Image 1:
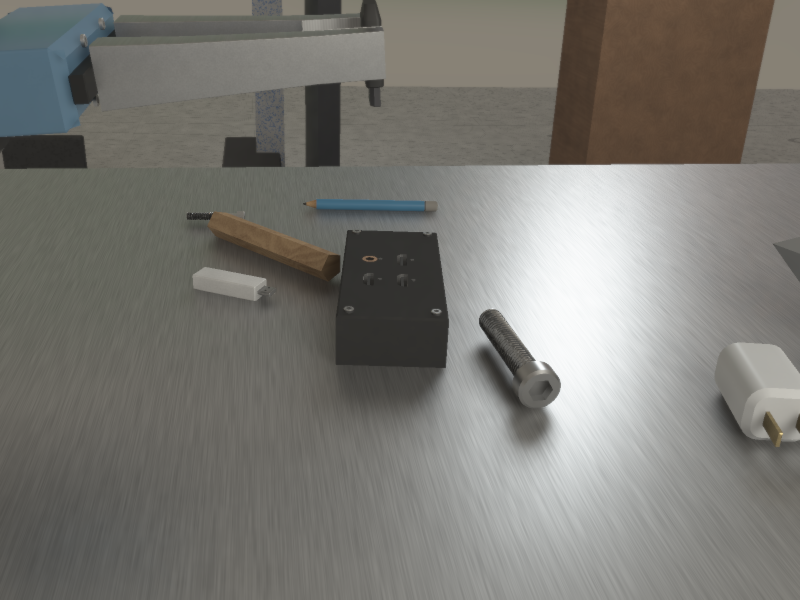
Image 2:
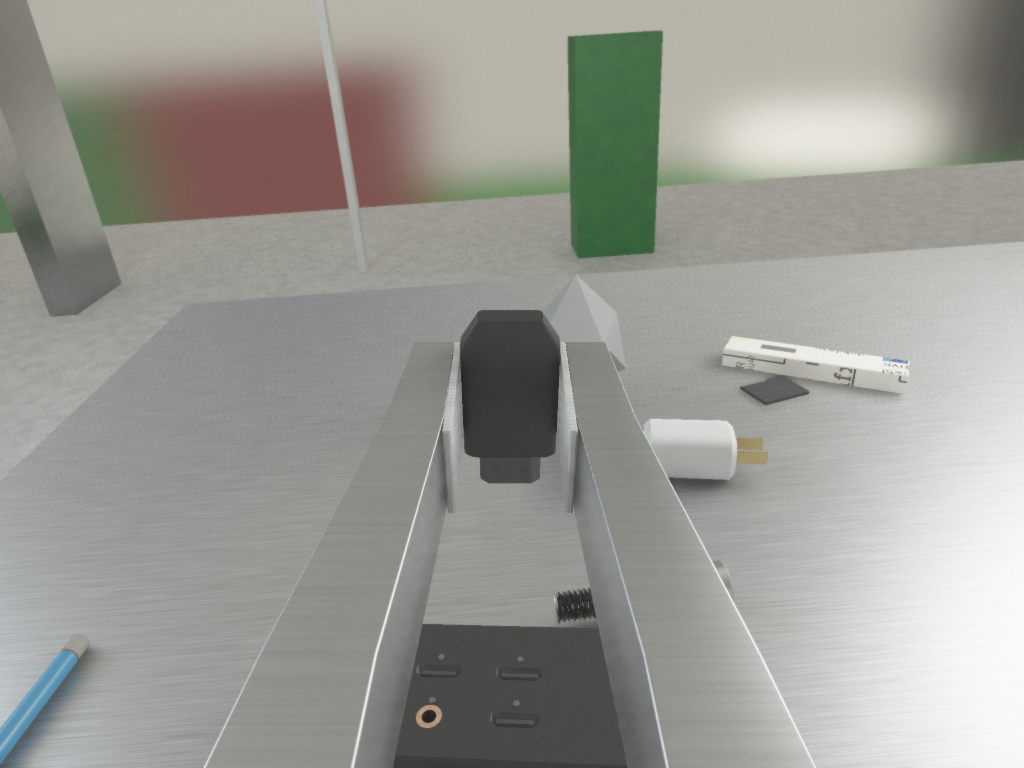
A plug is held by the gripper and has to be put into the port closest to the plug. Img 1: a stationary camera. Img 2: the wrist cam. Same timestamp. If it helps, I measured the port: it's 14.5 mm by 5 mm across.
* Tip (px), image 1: (374, 102)
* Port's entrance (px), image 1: (368, 279)
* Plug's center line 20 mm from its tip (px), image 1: (372, 56)
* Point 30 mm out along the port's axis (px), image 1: (370, 220)
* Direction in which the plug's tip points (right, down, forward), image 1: [0.04, 0.88, 0.48]
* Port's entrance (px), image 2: (515, 719)
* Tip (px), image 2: (510, 478)
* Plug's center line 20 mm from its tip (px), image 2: (510, 407)
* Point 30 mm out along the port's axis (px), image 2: (508, 647)
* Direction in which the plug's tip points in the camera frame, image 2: [0.00, 0.85, 0.53]
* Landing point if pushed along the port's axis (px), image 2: (527, 718)
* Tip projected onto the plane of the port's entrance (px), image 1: (369, 282)

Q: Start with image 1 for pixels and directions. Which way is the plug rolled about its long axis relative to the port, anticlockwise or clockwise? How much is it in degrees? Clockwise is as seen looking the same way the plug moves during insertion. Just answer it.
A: 5° anticlockwise

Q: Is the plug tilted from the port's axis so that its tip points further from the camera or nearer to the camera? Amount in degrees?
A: 4° further

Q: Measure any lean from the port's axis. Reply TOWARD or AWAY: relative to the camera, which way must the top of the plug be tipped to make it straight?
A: AWAY

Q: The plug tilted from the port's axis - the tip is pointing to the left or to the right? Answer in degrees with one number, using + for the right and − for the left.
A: 4

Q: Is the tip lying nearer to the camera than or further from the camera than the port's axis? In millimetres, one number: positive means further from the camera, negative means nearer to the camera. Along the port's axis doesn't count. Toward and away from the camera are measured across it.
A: -3.5

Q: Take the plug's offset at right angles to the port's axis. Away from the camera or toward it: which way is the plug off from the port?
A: toward
